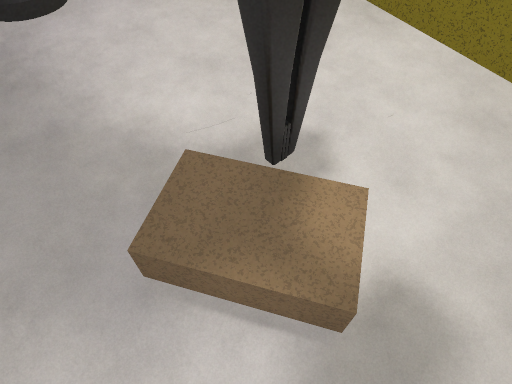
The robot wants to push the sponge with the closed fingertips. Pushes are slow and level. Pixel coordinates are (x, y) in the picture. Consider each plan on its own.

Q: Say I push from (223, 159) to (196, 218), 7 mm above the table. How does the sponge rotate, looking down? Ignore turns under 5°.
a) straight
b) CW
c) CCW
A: c

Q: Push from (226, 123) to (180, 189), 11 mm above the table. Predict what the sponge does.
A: It slides, and turns counterclockwise by about 20° (seen from above).

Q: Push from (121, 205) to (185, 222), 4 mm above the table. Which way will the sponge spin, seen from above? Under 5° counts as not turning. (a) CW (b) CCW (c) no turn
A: c

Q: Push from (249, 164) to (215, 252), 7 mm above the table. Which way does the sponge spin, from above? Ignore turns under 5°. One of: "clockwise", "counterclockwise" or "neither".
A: counterclockwise

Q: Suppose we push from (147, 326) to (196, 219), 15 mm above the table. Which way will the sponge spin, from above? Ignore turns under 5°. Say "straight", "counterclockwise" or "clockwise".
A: clockwise

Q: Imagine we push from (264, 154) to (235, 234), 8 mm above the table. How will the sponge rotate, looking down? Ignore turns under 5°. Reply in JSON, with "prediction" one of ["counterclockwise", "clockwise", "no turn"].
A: {"prediction": "counterclockwise"}

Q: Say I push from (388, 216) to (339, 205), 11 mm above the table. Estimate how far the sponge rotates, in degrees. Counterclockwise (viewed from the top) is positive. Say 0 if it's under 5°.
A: 8

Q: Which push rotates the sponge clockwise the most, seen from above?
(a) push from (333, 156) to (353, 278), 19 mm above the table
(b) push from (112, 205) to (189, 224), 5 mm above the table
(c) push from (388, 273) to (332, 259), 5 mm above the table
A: (a)

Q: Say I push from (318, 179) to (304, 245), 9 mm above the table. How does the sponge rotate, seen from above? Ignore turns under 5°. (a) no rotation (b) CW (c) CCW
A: b

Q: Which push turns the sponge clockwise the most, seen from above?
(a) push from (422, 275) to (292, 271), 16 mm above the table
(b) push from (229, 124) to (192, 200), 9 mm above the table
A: (a)
